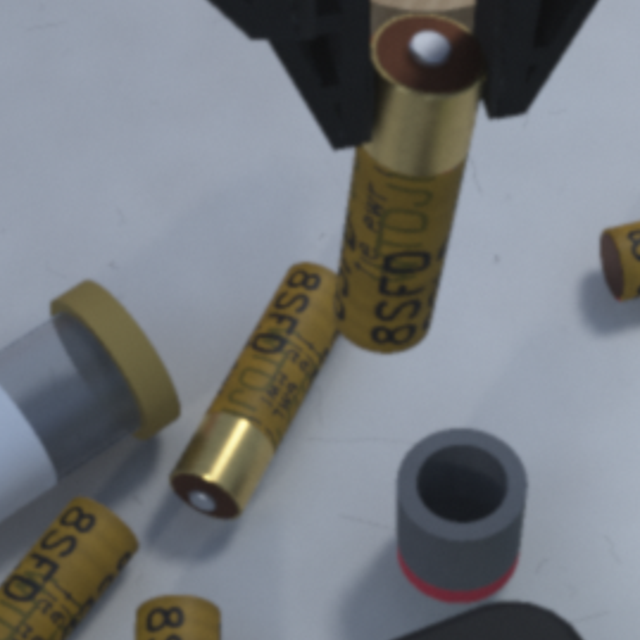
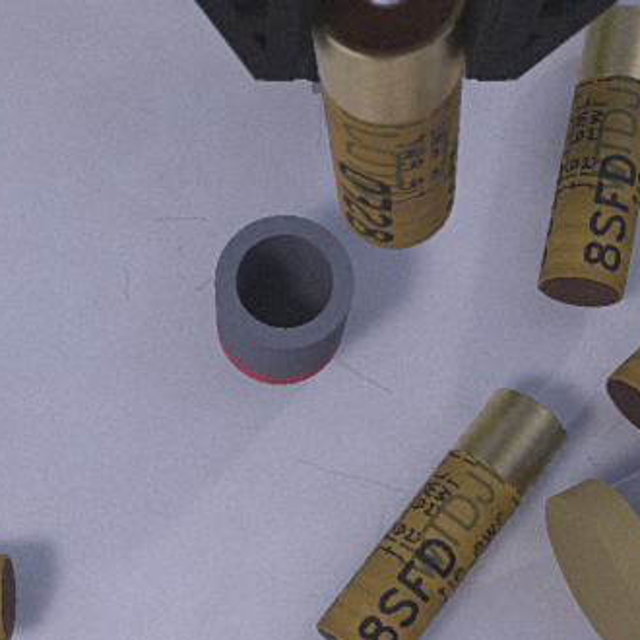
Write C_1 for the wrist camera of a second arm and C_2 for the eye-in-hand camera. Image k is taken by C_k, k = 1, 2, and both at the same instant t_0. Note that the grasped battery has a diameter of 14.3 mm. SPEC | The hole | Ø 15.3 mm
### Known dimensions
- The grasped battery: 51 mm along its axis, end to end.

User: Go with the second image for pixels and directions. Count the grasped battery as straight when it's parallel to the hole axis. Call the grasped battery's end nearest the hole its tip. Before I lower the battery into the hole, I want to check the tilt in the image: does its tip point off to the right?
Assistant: Yes
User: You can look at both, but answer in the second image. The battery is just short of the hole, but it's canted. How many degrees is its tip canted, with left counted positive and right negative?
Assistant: -7°
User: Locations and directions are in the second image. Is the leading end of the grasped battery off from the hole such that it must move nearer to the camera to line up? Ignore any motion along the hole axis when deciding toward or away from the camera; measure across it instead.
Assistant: no
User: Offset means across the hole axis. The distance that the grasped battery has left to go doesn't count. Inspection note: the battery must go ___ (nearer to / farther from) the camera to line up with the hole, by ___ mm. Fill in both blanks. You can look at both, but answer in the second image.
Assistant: Farther from, 2 mm
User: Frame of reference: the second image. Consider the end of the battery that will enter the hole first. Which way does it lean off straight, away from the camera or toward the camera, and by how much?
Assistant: Away from the camera, 2°
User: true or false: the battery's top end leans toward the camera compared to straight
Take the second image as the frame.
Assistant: true
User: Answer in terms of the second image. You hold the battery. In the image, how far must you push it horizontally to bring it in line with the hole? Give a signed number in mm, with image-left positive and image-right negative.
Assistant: +13 mm
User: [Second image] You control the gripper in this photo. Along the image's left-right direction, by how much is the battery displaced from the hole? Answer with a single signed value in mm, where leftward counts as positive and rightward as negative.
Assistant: -13 mm
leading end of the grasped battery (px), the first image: (381,316)
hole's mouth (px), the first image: (462,483)
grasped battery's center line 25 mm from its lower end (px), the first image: (403,196)
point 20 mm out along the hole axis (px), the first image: (466,417)
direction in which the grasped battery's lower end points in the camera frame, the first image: [-0.16, 0.53, 0.84]
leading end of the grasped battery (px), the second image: (396,195)
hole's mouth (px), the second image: (284,281)
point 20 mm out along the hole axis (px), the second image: (289,235)
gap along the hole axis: 45 mm
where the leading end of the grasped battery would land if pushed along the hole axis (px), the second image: (363,306)
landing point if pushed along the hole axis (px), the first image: (384,479)
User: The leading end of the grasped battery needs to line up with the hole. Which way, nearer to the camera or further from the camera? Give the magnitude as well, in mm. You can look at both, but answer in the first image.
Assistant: 0 mm
